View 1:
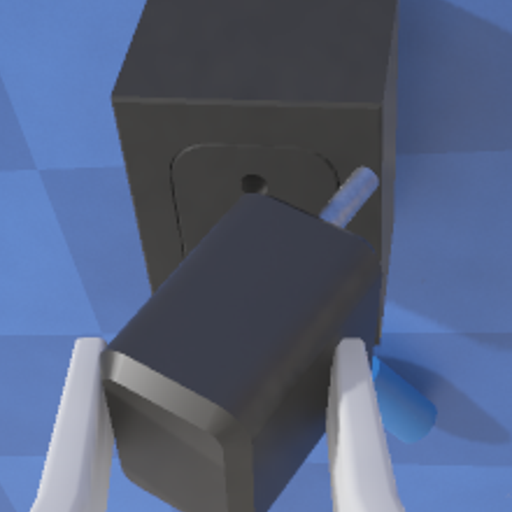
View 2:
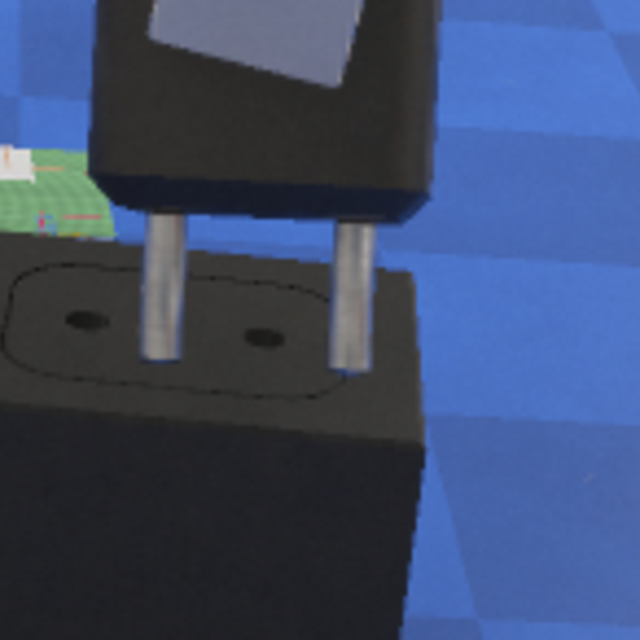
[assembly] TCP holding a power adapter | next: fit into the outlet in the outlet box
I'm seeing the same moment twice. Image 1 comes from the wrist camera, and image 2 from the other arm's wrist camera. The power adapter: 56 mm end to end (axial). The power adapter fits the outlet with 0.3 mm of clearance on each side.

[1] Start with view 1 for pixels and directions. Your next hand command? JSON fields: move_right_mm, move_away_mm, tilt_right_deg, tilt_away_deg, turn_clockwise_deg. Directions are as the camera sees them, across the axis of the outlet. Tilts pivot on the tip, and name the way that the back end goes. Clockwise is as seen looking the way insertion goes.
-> {"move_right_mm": -17.6, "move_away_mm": 11.4, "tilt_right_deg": 24, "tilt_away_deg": -7, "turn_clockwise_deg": -5}
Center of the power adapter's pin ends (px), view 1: (364, 218)
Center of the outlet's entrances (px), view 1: (258, 227)
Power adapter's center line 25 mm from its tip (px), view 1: (283, 318)
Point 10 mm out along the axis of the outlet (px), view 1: (249, 267)
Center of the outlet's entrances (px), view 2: (176, 329)
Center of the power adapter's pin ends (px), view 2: (252, 368)
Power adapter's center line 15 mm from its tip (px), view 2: (261, 219)
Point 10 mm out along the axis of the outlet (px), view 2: (184, 243)
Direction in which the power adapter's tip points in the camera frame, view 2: [-0.05, 1.00, 0.02]
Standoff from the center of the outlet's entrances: 5.5 mm
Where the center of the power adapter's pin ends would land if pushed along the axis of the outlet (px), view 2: (247, 417)
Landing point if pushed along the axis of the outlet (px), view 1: (367, 196)

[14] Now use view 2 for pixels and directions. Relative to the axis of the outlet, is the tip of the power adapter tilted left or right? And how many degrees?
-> 3° right
